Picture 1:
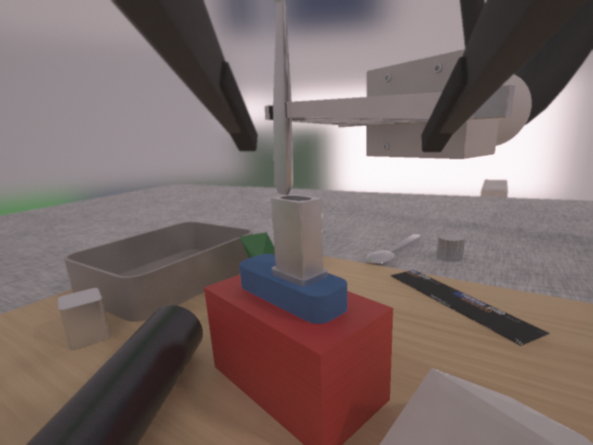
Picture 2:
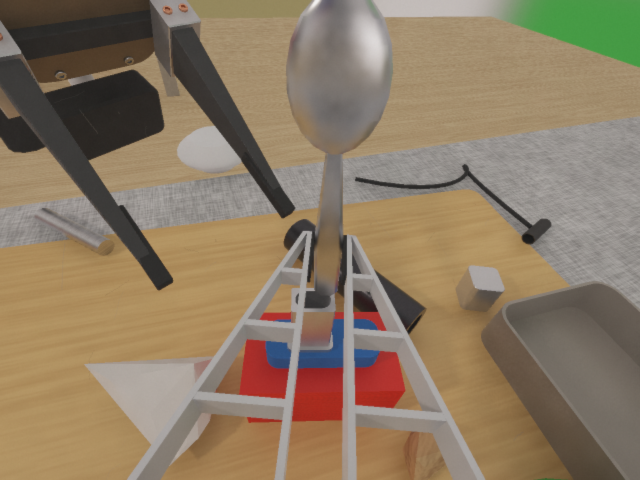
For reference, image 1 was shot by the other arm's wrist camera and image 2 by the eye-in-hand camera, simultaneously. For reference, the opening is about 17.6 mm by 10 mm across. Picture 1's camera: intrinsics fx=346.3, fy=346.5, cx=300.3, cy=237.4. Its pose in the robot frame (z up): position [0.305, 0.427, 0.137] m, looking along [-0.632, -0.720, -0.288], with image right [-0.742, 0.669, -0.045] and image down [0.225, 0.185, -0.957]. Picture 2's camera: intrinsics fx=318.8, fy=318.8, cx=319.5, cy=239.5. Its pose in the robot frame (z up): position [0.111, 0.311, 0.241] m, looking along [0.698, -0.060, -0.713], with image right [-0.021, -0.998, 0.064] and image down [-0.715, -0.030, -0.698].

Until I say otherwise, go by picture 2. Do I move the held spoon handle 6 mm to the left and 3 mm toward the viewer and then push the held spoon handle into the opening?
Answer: Not yet. Tilt the held spoon handle's tail end 2° to the right, pivoting on its leading end. Turn it 6° anticlockwise, as seen from its tail end. Then make that move, and push it straight in.
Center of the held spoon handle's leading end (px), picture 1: (283, 193)
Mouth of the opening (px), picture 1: (295, 198)
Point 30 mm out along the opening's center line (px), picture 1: (292, 131)
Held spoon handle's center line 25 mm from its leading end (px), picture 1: (282, 139)
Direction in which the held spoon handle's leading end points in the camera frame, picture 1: [0.00, 0.95, 0.30]
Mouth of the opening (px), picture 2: (313, 299)
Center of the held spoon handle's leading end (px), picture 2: (325, 293)
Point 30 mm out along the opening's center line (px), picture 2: (316, 259)
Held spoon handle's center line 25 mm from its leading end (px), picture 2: (327, 261)
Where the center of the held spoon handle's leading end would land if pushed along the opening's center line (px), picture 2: (325, 295)
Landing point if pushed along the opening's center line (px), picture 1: (283, 197)
